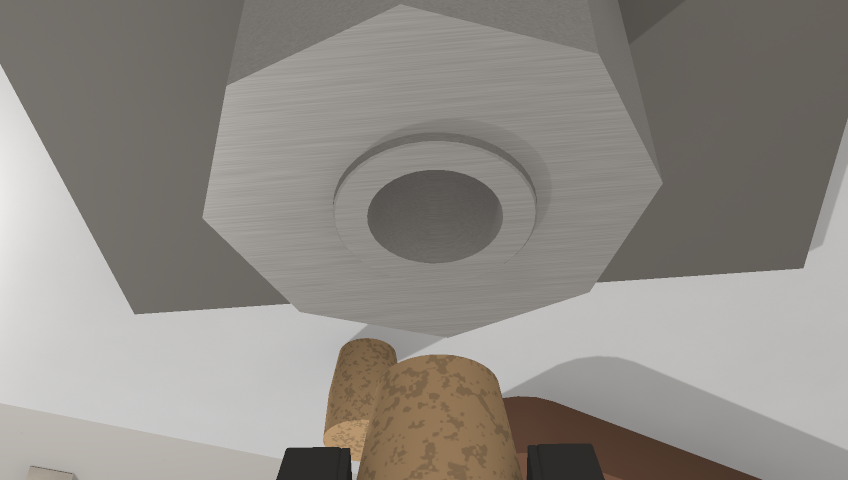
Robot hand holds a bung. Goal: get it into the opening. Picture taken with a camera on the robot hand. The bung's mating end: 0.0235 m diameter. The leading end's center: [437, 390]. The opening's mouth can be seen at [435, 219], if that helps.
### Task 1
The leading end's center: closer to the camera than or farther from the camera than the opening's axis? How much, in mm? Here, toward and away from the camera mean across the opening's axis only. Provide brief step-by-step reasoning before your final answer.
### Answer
Leading end at [437, 390], opening at [435, 219]
Gap along the axis ≈ 35.7 mm
Pushed straight in, it lands at [435, 218]
Its miss has a component of 0.3 px closer to the camera
Scale that way ≈ 3.9 px/mm
Offset = 0.3 / 3.9 = 0.1 mm
Answer: 0.1 mm closer

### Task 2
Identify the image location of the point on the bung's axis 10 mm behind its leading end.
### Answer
[438, 448]

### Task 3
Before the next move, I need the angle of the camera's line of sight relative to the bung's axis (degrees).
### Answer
57

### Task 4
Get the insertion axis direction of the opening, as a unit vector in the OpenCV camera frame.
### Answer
[-0.01, -0.74, 0.67]

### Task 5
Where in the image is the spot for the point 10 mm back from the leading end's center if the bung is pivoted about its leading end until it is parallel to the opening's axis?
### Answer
[438, 448]
